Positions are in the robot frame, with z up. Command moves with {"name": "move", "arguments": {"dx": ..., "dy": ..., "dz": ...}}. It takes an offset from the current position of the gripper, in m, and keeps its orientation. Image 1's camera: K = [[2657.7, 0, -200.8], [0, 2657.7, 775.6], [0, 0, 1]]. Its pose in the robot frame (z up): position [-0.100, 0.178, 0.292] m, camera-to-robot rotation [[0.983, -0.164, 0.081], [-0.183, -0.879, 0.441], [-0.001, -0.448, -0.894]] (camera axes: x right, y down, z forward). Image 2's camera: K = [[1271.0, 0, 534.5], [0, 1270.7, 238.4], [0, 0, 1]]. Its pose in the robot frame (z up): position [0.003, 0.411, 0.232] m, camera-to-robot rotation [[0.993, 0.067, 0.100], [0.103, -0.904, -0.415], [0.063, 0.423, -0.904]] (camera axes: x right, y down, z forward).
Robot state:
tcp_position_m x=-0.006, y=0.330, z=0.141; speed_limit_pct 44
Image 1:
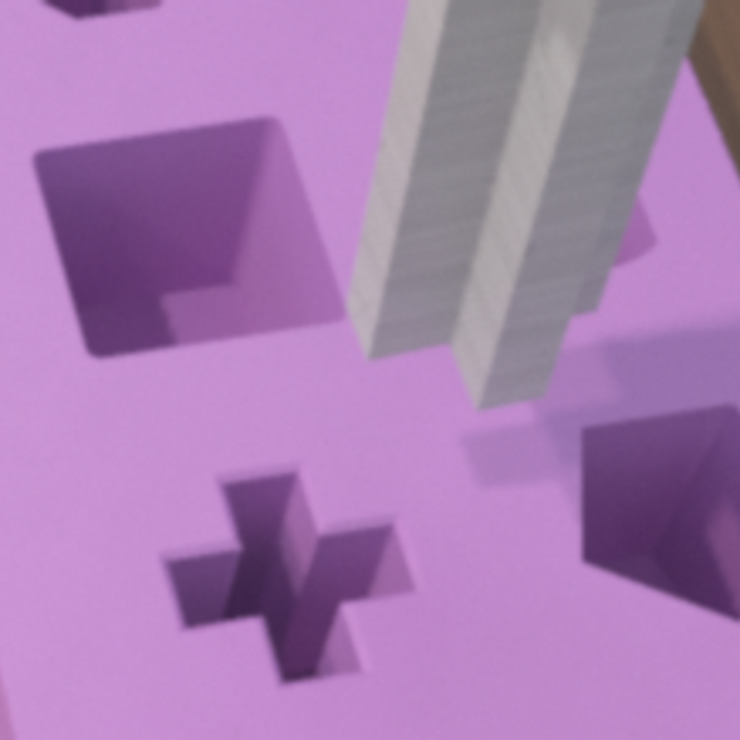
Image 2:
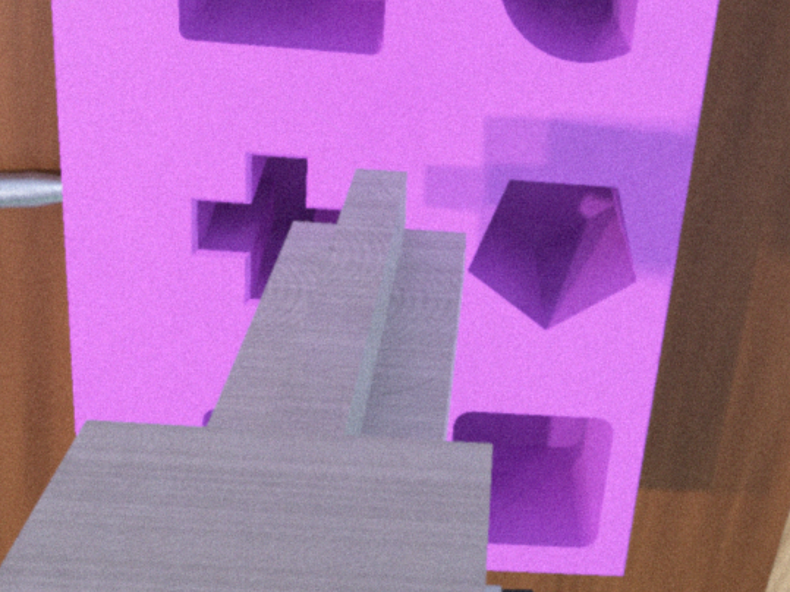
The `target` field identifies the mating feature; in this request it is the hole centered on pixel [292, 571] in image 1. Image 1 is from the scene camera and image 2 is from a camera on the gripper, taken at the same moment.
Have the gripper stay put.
{"name": "move", "arguments": {"dx": 0.000, "dy": 0.000, "dz": 0.000}}
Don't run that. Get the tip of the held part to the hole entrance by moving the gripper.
{"name": "move", "arguments": {"dx": -0.018, "dy": -0.012, "dz": -0.029}}
